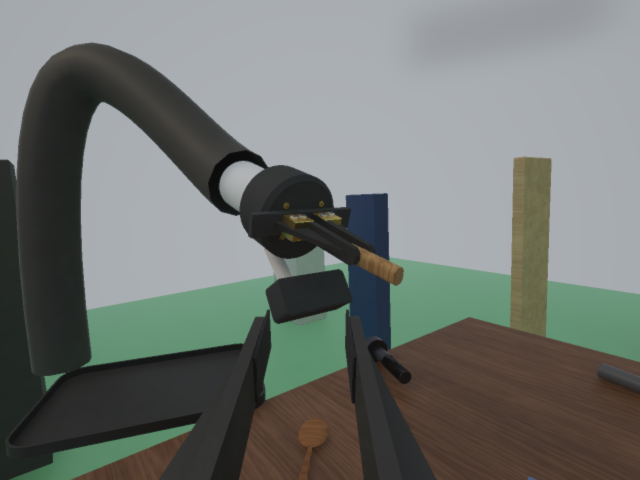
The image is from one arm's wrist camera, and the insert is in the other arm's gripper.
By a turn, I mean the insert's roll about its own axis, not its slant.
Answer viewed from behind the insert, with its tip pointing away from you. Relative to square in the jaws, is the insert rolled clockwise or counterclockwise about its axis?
clockwise
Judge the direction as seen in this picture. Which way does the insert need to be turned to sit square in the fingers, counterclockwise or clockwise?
clockwise
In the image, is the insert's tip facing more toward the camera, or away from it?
toward
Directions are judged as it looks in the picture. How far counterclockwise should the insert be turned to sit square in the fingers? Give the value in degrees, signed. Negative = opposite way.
-8
